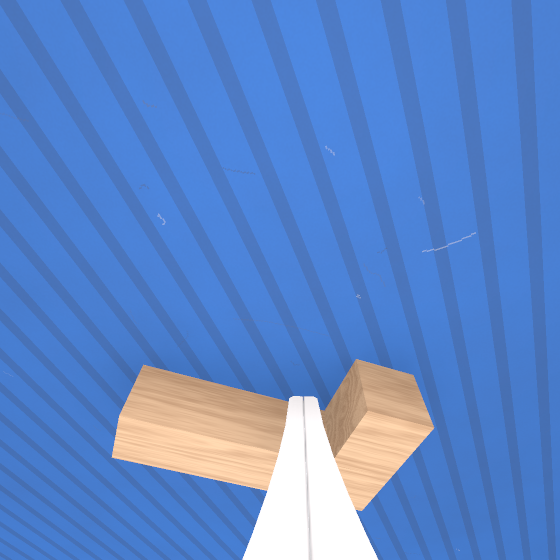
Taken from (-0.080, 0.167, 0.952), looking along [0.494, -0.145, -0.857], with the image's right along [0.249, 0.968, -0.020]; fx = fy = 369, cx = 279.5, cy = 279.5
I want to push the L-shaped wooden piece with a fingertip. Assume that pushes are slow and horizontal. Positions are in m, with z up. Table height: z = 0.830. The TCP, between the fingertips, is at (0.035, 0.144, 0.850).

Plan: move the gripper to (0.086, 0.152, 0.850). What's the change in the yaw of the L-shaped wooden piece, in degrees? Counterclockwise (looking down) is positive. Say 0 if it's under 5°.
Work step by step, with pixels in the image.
The push goes from (302, 401) to (343, 472).
In the image, it goes mostly down.
The center of mass is at (281, 434). Projected to the push's height, it's at (281, 447).
The push's line passes right of the center of mass.
Pushing down, right of the center of mass, turns it clockwise.
Answer: -22

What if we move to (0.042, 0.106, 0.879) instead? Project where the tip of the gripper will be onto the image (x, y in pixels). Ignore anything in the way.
(204, 494)

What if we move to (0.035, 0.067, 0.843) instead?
(132, 415)
